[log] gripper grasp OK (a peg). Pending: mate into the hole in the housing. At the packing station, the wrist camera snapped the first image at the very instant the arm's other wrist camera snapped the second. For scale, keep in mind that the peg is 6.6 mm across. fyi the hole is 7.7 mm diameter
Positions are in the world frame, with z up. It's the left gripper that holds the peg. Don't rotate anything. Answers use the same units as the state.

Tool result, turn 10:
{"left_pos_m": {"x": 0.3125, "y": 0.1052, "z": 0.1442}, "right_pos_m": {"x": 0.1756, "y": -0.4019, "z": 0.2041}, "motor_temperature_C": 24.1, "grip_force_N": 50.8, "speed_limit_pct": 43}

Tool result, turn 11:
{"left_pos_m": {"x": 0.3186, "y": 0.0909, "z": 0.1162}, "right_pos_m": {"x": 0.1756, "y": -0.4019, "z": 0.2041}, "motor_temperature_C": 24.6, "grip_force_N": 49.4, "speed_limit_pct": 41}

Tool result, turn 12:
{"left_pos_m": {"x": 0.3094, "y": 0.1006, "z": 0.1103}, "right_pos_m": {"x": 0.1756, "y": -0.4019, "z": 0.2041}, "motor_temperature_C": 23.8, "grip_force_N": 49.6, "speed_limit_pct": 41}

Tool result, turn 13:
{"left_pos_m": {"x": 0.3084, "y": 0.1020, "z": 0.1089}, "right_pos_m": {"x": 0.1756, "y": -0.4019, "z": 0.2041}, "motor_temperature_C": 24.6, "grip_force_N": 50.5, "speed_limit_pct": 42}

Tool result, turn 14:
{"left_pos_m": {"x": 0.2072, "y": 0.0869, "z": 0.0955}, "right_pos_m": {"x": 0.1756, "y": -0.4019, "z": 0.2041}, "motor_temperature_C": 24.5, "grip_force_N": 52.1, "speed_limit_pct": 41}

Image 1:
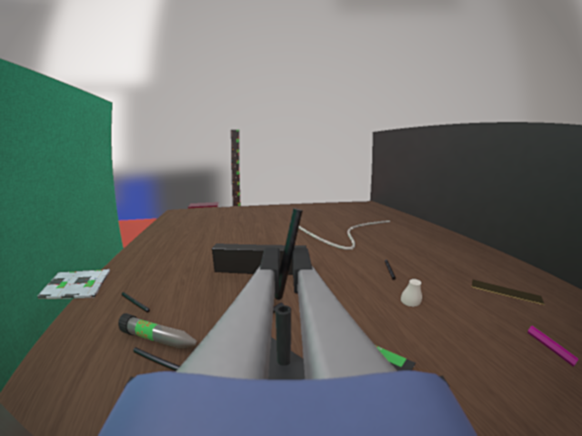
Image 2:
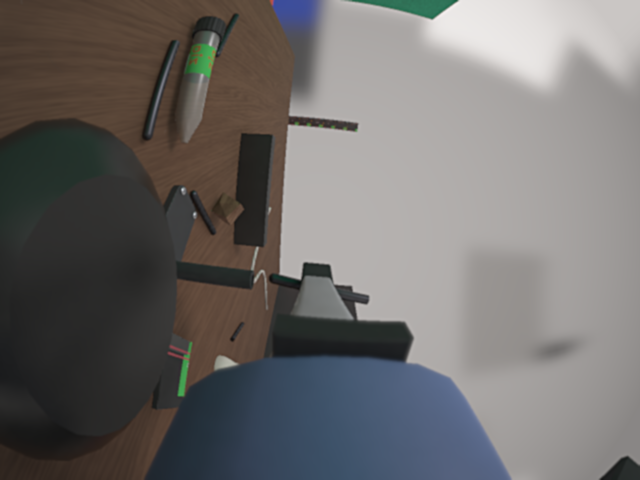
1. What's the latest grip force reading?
52.1 N
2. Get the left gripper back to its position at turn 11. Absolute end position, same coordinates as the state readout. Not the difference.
{"x": 0.3186, "y": 0.0909, "z": 0.1162}
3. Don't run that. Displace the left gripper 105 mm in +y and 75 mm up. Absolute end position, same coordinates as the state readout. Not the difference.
{"x": 0.2072, "y": 0.1919, "z": 0.1705}
